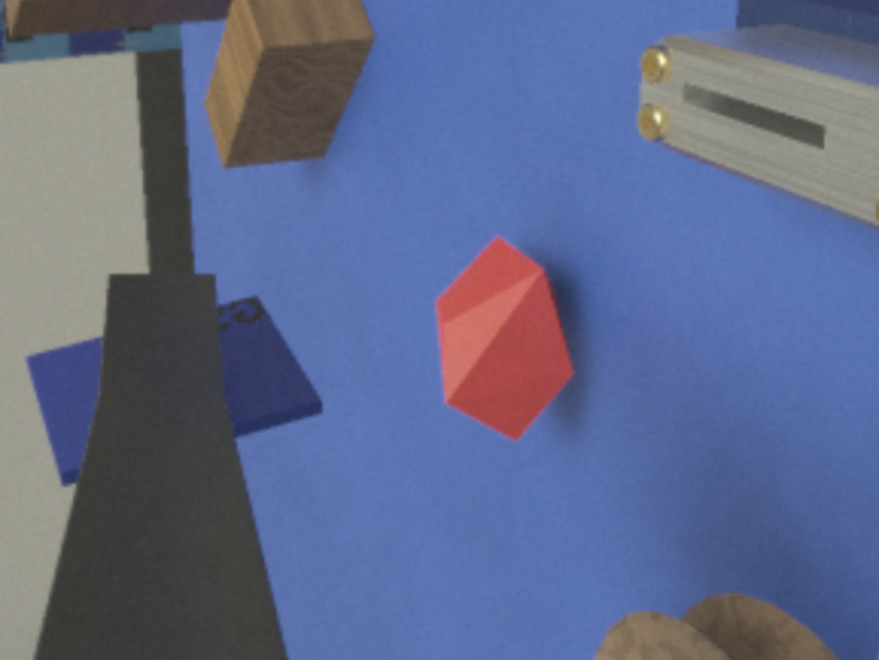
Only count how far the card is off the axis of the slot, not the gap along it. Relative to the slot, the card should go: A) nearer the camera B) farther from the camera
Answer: A

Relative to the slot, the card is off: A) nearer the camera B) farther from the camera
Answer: B

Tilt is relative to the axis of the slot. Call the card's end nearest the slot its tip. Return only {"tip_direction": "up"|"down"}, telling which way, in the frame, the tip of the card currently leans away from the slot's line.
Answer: {"tip_direction": "up"}

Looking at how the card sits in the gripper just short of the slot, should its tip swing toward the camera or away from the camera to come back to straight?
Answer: Its tip should swing 5° away from the camera.

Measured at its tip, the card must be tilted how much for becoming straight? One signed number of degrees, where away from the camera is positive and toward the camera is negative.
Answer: +5°

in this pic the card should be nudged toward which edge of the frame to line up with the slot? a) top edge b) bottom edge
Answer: a

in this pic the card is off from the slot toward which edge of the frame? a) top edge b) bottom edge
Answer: b
